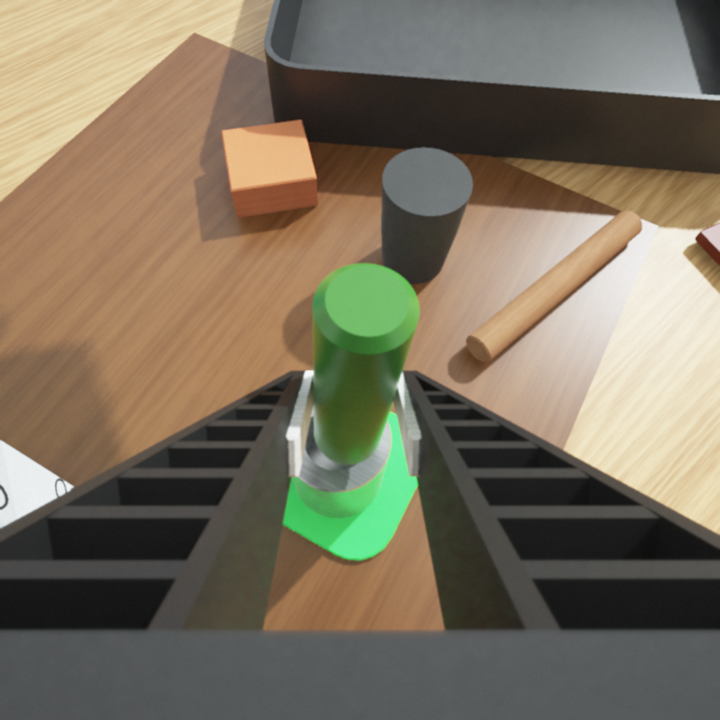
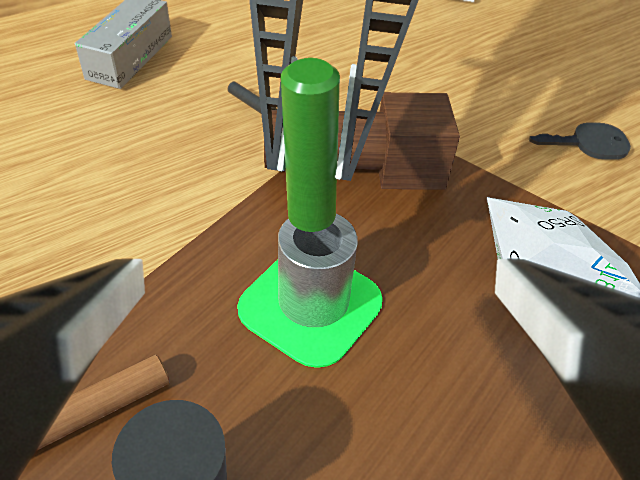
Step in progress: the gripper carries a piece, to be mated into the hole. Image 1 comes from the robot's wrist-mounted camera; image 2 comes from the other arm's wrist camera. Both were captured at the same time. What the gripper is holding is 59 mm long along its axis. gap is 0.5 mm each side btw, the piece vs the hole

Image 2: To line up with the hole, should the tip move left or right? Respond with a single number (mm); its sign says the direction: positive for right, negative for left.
2

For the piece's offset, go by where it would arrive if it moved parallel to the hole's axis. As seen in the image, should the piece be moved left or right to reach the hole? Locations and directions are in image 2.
Right

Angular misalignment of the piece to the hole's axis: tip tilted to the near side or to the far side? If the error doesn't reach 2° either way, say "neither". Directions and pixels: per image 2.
neither

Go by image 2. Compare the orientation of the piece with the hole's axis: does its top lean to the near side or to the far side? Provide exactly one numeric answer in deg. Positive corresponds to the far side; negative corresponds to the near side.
-1

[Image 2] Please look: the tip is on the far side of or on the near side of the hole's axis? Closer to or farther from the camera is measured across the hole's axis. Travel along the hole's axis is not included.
Far side
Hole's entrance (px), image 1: [337, 437]
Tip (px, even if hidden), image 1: [347, 434]
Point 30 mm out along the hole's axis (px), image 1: [335, 392]
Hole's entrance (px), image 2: [317, 237]
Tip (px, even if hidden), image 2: [311, 217]
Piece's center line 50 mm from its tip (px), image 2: [310, 98]
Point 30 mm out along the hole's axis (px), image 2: [321, 174]
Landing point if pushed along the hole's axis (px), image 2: [311, 232]
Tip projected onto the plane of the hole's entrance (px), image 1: [347, 443]
